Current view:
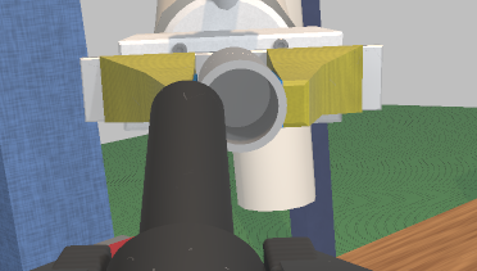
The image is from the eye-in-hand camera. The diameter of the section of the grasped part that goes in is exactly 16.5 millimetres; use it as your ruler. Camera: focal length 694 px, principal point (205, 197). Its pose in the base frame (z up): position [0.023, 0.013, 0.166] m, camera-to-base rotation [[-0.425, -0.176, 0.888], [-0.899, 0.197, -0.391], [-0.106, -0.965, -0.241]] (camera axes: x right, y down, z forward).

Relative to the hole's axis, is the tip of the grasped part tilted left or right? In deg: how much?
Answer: Left, 1°
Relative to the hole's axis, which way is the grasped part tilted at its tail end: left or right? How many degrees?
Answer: Right, 1°
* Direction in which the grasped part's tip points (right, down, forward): [-0.02, -0.59, 0.80]
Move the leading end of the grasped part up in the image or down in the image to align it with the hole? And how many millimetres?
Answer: Up, 0.3 mm
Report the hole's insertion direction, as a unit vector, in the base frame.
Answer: [0.90, -0.43, 0.02]
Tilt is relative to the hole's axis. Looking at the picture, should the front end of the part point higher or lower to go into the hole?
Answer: lower
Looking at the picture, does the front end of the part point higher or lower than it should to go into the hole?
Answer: higher
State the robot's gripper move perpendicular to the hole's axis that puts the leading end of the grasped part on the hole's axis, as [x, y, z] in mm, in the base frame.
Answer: [-5.3, -11.0, -1.0]
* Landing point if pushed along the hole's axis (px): (188, 108)
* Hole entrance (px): (240, 107)
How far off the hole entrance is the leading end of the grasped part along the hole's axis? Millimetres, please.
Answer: Hard to tell when looking along the axis: roughly 0 to 15 mm. A side view would settle it.
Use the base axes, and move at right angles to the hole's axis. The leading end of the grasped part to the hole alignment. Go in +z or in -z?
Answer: -z
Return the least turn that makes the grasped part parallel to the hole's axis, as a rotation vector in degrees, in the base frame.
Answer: [9, 19, 1]
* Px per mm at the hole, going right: 4.3
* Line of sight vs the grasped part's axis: 30°
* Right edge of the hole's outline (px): (278, 107)
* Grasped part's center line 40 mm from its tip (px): (186, 225)
